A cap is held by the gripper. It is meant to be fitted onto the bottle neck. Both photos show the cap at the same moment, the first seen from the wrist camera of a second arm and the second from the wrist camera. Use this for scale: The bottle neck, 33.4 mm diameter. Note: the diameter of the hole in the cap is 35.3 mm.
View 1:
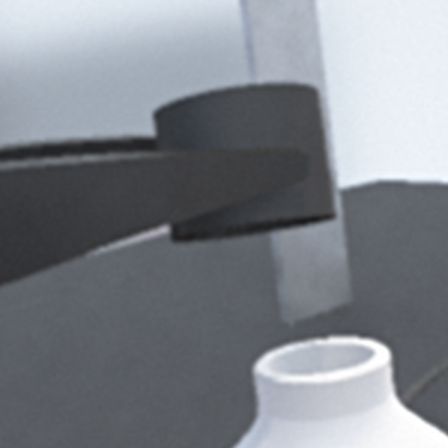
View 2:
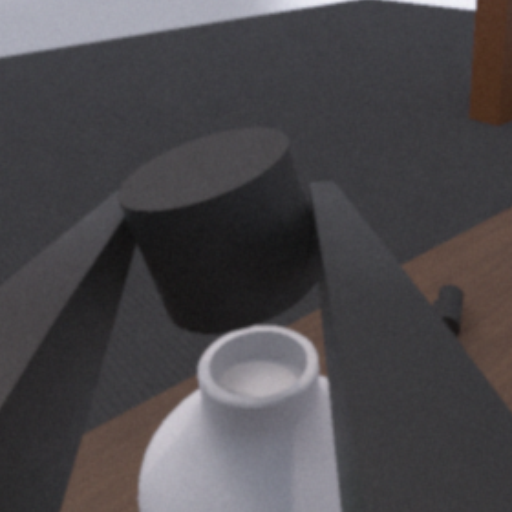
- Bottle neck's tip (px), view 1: (320, 358)
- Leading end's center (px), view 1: (254, 229)
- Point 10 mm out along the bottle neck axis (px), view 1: (316, 319)
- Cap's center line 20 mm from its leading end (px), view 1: (242, 148)
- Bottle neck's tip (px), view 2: (258, 361)
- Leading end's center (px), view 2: (245, 279)
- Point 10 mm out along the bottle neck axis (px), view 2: (256, 331)
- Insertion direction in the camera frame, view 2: [0.03, 0.93, 0.36]
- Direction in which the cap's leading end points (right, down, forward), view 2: [0.27, 0.89, 0.36]
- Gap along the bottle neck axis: 34.0 mm
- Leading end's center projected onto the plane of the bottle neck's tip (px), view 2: (255, 392)
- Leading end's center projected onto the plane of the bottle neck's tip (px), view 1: (273, 364)

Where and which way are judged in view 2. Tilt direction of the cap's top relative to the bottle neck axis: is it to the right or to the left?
Left

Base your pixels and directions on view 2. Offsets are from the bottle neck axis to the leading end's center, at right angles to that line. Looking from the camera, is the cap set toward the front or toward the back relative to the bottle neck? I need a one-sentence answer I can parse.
It is set toward the front.

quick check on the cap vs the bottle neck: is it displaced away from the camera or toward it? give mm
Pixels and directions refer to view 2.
toward the camera, 11.7 mm

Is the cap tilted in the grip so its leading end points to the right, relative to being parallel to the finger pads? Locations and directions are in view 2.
Yes
